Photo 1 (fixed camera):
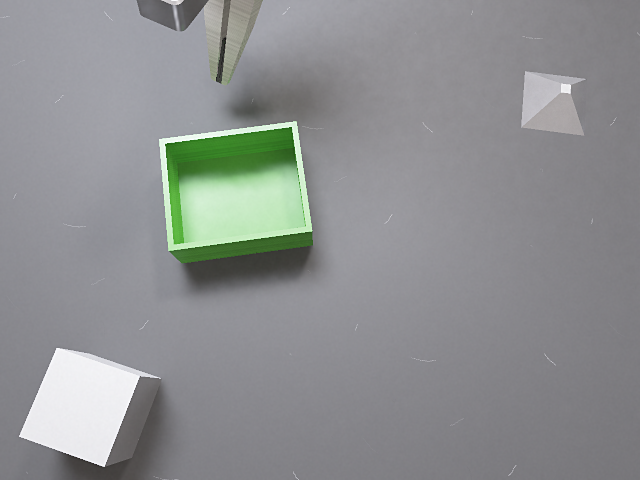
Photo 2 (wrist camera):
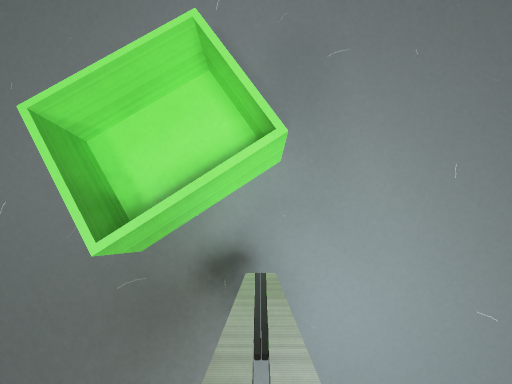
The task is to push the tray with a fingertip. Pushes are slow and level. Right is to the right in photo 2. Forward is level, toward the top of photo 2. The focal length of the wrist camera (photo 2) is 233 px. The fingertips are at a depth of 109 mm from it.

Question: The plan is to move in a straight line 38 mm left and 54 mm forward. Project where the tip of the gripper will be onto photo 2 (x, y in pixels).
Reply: [186, 165]

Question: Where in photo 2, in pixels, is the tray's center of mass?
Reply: [170, 141]

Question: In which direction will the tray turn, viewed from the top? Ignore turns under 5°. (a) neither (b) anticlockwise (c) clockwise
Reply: a

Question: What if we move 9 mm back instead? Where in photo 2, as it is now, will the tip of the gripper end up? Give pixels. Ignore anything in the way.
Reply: [260, 296]
